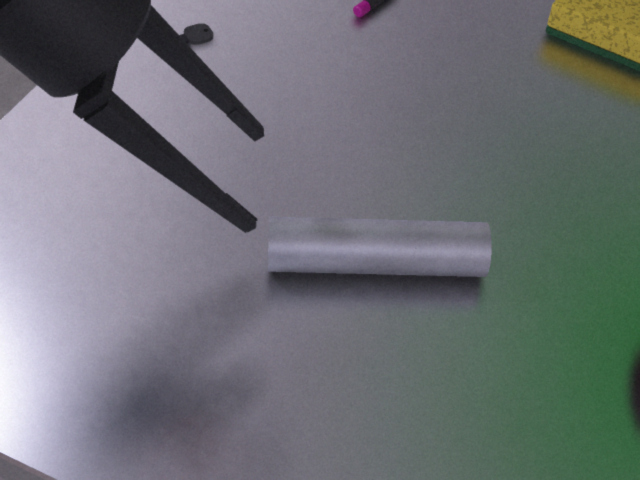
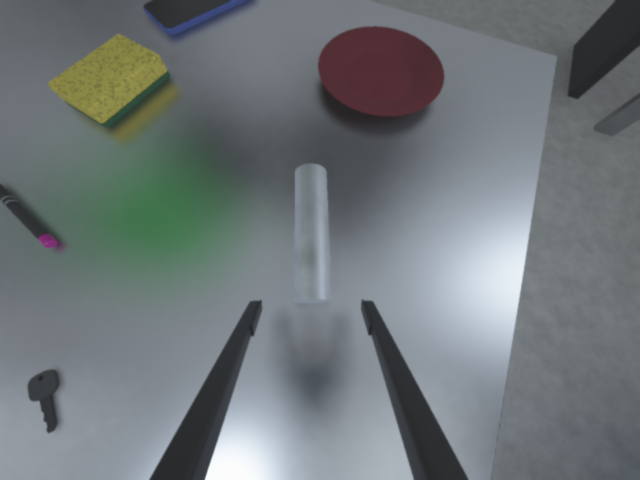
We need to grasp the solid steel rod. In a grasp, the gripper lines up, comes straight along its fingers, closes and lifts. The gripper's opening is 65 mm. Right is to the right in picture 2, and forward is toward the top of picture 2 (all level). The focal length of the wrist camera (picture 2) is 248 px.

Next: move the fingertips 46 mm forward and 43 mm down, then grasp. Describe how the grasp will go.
It slips out of the fingers as they lift.

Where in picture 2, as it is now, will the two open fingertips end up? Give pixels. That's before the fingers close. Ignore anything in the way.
(275, 255) and (349, 255)

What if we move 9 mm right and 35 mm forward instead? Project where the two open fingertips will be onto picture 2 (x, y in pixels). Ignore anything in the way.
(279, 253) and (370, 253)

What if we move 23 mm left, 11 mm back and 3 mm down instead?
(226, 321) and (326, 321)
